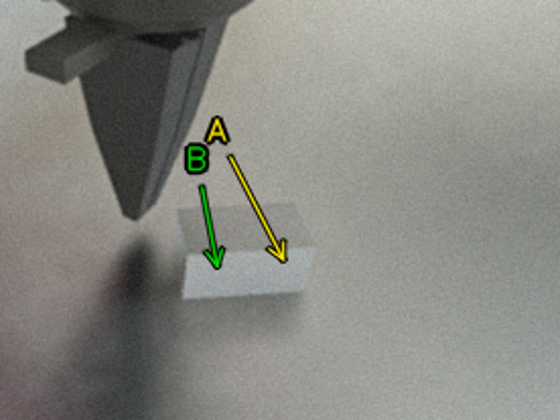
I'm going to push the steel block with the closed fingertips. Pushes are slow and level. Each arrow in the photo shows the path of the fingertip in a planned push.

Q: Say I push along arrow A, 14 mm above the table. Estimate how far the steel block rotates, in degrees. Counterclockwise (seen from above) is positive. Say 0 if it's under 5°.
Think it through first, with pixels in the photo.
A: The push goes from (230, 156) to (283, 259).
In the photo, it goes mostly down.
The center of mass is at (239, 249). Projected to the push's height, it's at (241, 240).
The push's line passes right of the center of mass.
Pushing down, right of the center of mass, turns it clockwise.
Answer: -59
